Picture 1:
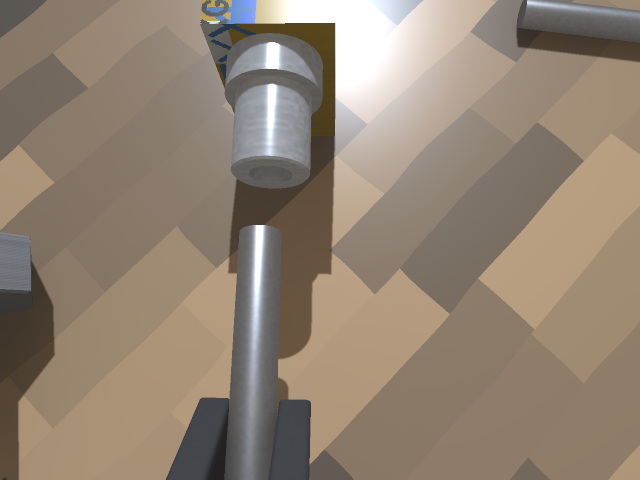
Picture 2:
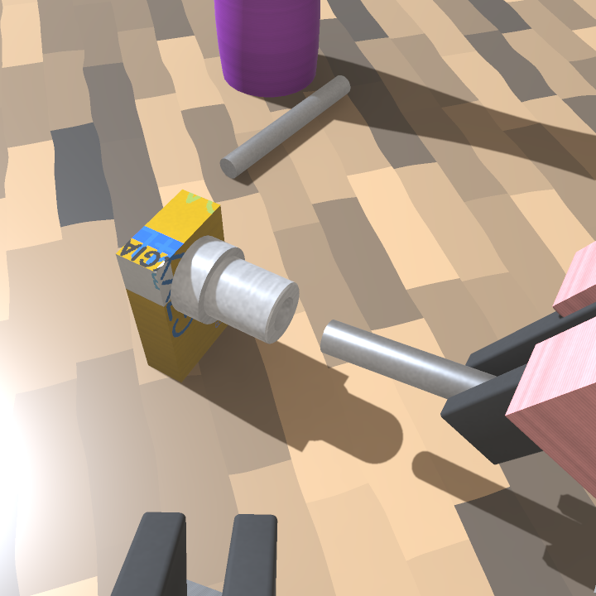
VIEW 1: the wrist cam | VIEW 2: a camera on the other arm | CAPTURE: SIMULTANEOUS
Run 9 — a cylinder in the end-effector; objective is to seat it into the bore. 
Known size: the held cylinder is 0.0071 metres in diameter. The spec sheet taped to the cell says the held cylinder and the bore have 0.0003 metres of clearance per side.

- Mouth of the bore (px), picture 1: [270, 174]
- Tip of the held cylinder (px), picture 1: [260, 233]
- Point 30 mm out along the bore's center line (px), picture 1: [263, 347]
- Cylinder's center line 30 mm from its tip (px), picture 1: [252, 421]
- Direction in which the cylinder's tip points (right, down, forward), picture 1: [0.00, -0.93, 0.37]
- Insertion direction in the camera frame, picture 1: [0.01, -0.96, 0.27]
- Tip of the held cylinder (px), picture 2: [328, 336]
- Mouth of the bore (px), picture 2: [283, 314]
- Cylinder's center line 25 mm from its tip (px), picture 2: [446, 379]
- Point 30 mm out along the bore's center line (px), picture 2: [416, 374]
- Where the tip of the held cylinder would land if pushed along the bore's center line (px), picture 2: [281, 314]
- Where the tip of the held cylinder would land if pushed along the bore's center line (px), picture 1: [263, 172]

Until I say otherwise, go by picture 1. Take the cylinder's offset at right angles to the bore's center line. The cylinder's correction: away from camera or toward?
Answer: Away from the camera.

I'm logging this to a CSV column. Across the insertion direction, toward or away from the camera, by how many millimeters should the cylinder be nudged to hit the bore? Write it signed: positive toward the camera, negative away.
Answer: -0.9

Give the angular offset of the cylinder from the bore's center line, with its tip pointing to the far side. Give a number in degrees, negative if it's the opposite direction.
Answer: 6

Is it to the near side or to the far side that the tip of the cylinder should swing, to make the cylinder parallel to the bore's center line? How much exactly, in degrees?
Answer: Near side, 6 degrees
